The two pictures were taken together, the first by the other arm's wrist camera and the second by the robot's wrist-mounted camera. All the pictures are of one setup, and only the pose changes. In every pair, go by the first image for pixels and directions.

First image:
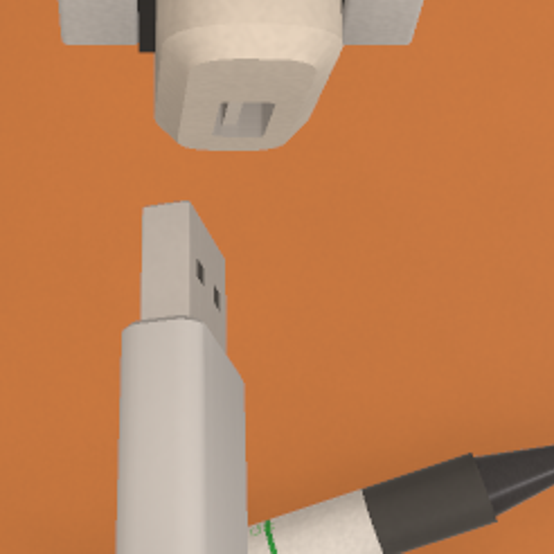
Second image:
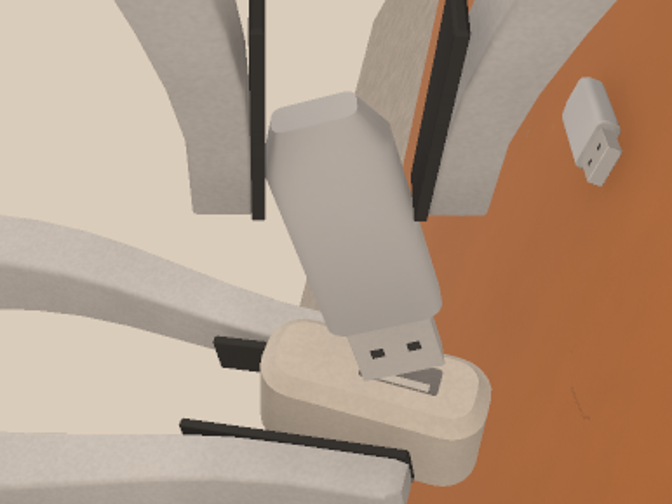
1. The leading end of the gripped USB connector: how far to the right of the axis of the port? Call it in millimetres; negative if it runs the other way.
-5.5

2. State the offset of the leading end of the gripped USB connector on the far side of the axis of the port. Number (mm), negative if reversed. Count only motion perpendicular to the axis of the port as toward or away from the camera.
0.4

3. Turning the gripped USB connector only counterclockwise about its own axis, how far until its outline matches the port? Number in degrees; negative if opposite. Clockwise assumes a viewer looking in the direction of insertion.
-20
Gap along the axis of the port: 10.6 mm

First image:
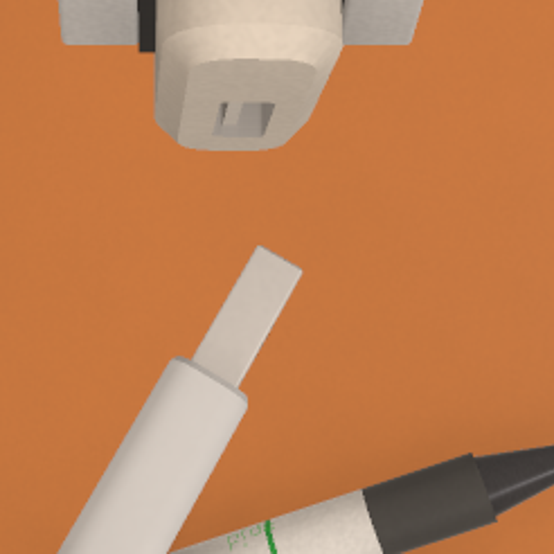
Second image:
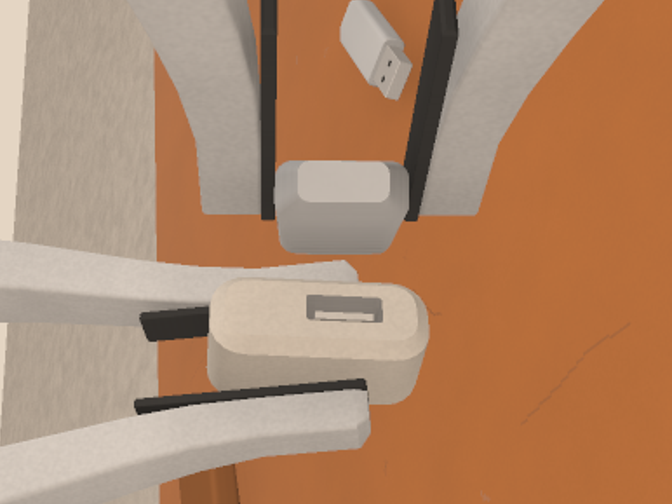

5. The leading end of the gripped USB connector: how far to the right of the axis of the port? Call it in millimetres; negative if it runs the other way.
2.5

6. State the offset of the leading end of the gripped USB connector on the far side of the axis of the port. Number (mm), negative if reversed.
-3.2

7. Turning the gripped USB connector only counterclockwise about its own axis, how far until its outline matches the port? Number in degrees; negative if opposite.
0
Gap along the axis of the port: 14.9 mm

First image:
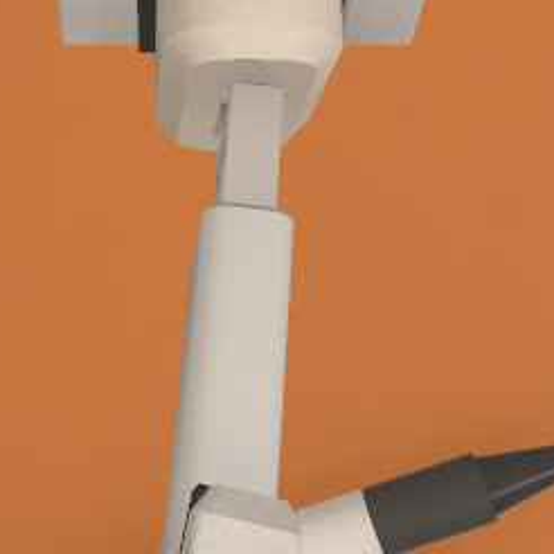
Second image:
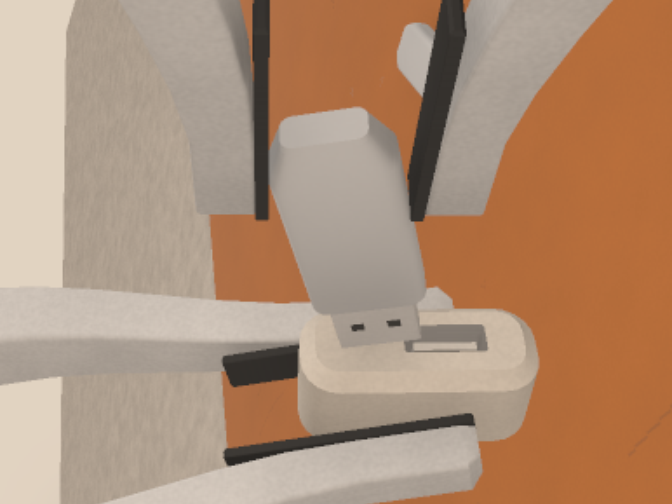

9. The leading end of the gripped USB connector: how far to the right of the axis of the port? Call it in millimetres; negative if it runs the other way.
0.7

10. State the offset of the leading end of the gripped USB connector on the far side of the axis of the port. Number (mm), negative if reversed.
-10.0

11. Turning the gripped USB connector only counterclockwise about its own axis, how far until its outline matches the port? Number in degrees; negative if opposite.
1
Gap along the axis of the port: 2.1 mm

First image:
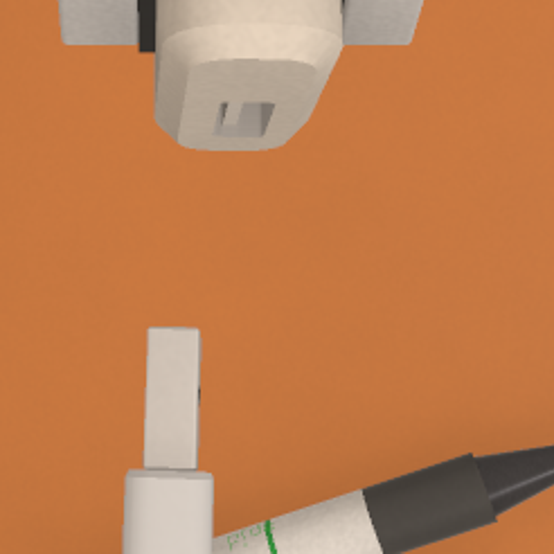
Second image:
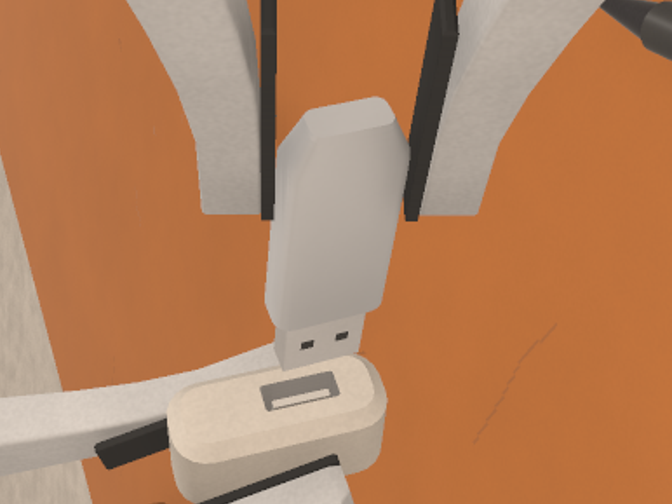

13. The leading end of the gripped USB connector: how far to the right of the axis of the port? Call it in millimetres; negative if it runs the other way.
-6.3

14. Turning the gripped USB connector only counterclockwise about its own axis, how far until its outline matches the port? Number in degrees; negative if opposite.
-4
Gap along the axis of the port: 19.7 mm

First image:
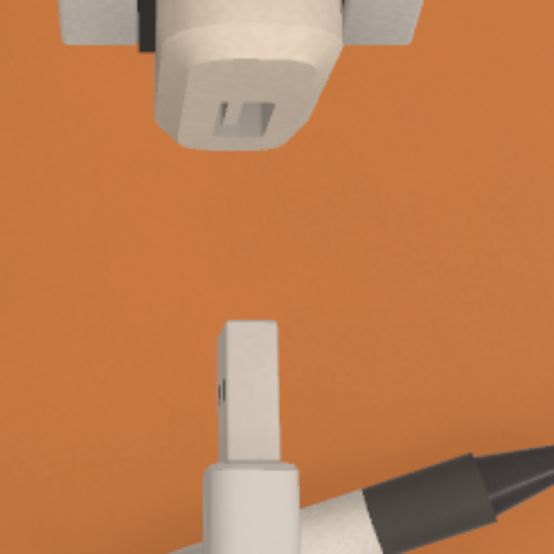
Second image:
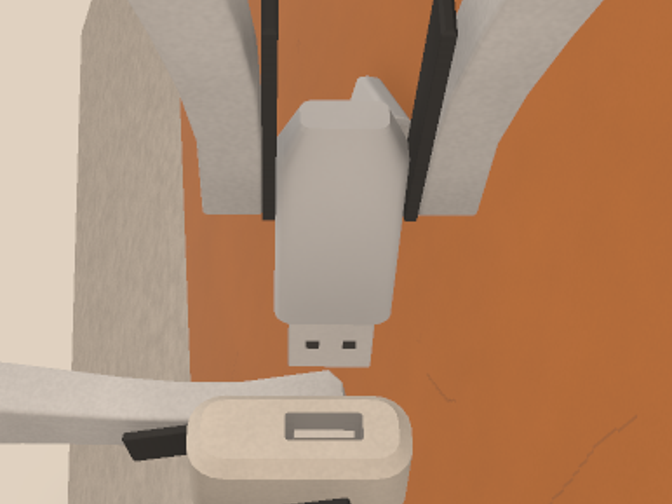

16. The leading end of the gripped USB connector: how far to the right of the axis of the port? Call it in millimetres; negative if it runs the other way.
0.0

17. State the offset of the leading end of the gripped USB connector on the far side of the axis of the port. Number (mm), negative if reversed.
0.0

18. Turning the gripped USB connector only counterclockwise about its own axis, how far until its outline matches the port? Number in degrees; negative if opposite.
0
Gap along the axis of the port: 19.4 mm
